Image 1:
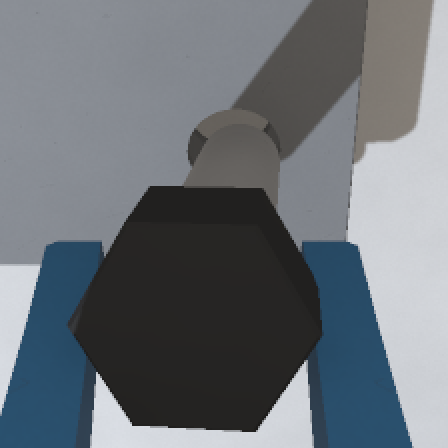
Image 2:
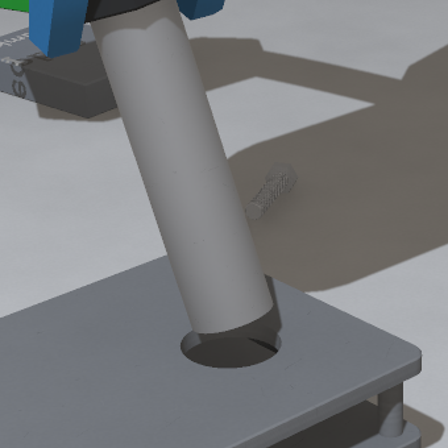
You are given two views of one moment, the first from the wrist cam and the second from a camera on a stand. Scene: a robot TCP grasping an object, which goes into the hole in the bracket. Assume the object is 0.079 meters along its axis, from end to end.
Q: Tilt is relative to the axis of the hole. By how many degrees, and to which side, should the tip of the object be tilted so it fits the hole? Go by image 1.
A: 5° to the left
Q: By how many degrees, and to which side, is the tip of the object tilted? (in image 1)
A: 5° to the right
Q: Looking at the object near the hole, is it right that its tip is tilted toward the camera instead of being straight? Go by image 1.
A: No
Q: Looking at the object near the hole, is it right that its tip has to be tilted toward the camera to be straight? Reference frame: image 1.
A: Yes
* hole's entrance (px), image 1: [233, 151]
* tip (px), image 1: [239, 163]
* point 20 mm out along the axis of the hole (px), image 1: [237, 202]
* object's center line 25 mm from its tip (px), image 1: [230, 196]
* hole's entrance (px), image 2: [230, 343]
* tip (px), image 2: [232, 315]
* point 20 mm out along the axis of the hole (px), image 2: [227, 250]
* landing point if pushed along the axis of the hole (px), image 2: [233, 341]
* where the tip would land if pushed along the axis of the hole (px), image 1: [238, 149]
